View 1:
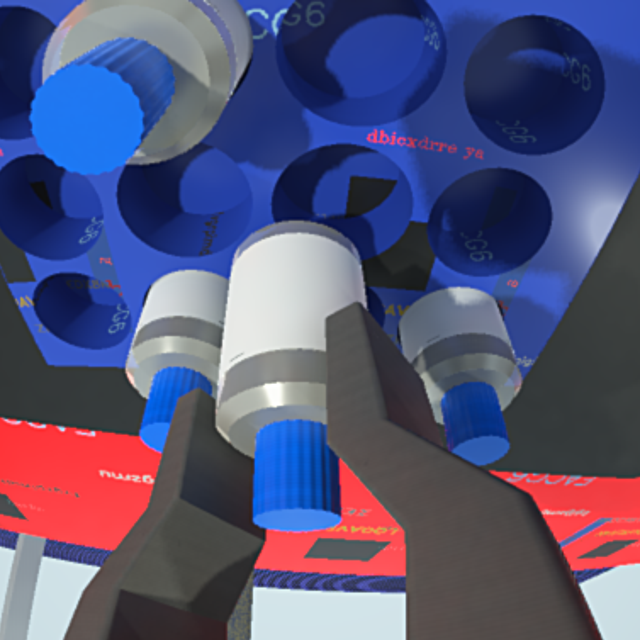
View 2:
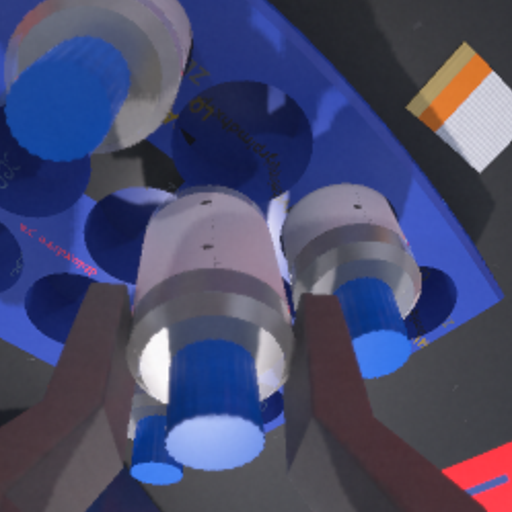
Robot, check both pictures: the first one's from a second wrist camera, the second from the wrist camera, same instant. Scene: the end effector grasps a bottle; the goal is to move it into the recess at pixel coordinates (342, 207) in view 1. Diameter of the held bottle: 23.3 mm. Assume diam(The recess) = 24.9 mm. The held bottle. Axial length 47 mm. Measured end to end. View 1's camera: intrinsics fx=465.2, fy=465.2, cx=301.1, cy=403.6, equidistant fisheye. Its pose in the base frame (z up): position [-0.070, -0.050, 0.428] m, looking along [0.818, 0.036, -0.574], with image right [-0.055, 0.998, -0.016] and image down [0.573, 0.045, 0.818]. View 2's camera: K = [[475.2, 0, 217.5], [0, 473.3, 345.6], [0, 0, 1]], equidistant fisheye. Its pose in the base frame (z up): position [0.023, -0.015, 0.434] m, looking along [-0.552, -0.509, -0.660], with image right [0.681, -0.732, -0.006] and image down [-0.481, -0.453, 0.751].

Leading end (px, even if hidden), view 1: [296, 263]
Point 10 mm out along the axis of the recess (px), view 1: [345, 239]
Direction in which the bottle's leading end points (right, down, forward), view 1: [-0.01, -0.87, 0.50]
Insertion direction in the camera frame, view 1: [0.02, -0.82, 0.57]
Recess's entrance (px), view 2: [144, 240]
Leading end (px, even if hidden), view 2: [207, 235]
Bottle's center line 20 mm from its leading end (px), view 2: [209, 300]
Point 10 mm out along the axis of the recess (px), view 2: [137, 271]
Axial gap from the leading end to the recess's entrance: 3 mm
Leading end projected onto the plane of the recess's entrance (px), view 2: [207, 227]
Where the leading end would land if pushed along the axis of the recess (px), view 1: [297, 254]
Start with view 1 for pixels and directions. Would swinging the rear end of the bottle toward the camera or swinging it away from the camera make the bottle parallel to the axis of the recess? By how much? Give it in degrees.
5° toward
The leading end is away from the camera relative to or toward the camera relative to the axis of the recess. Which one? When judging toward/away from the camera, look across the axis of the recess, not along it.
Away
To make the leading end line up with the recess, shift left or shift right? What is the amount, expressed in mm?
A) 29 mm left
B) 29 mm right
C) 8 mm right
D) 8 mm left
C
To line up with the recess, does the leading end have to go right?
Yes
